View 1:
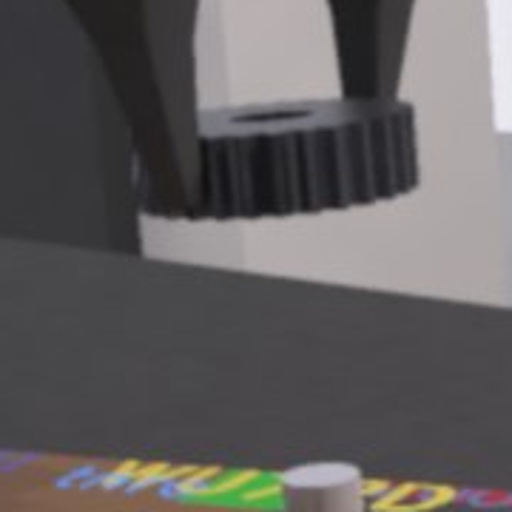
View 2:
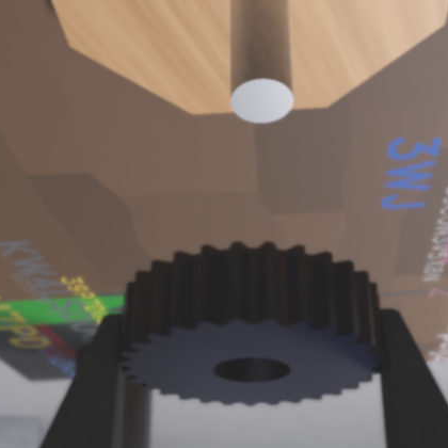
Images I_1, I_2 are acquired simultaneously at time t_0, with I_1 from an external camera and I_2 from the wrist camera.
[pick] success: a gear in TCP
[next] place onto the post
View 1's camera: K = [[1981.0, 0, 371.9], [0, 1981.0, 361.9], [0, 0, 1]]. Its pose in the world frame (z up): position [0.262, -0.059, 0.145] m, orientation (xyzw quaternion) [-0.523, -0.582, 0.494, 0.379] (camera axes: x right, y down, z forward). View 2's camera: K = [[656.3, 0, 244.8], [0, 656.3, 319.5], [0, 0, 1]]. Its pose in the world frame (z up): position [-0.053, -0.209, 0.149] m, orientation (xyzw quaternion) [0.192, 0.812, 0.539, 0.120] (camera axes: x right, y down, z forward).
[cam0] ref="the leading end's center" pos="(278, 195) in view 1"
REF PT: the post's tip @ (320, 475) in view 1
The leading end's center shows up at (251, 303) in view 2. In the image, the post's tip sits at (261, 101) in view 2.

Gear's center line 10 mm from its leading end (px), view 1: (271, 125)
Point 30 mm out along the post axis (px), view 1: (303, 276)
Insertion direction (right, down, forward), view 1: [0.08, 0.97, 0.23]
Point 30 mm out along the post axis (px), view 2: (265, 241)
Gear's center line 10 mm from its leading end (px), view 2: (251, 362)
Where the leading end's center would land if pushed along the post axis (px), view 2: (248, 97)
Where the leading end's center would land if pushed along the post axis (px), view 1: (303, 479)

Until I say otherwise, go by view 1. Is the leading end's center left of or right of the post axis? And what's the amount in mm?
Left, 2.5 mm

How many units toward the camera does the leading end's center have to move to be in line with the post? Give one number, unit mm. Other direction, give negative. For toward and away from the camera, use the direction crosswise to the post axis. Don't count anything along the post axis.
-1.3

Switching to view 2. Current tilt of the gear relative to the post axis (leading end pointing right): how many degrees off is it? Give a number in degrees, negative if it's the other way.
1

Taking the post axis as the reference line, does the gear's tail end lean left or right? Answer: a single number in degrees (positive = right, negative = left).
-1

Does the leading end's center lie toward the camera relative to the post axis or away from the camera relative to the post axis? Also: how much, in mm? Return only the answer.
Toward, 1.2 mm
